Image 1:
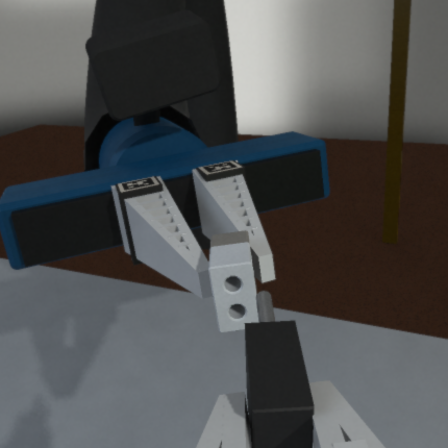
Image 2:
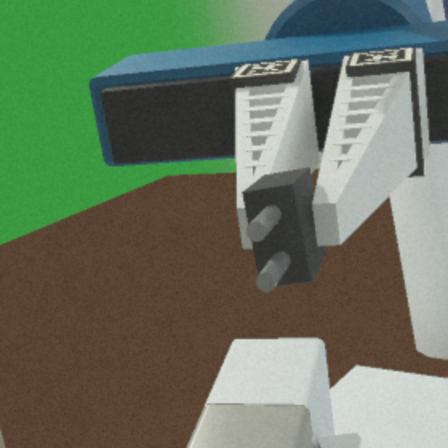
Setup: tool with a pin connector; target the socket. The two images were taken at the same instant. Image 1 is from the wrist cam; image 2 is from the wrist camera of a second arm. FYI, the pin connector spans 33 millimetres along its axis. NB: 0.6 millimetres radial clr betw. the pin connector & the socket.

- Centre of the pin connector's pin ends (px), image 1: [263, 313]
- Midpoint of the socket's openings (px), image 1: [235, 298]
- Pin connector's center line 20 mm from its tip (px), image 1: [273, 385]
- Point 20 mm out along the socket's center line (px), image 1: [236, 340]
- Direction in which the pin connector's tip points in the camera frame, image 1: [-0.05, -0.42, 0.90]
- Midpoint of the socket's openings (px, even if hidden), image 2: [286, 407]
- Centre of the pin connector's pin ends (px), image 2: [261, 256]
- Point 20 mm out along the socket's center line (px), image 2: [307, 330]
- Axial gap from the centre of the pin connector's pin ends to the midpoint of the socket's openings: 26.0 mm
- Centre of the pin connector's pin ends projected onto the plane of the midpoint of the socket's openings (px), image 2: [222, 340]
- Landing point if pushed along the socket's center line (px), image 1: [256, 262]
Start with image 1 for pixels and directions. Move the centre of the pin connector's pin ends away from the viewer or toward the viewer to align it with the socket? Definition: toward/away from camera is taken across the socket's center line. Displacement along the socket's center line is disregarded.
Away
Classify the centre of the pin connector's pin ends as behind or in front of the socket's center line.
In front
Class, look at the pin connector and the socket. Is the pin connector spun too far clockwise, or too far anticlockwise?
clockwise
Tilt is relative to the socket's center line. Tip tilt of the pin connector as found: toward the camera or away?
As found, the tip is tilted 8.7° toward the camera.
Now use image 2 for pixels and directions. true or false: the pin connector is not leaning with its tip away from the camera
true
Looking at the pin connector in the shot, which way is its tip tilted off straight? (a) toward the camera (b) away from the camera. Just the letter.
a
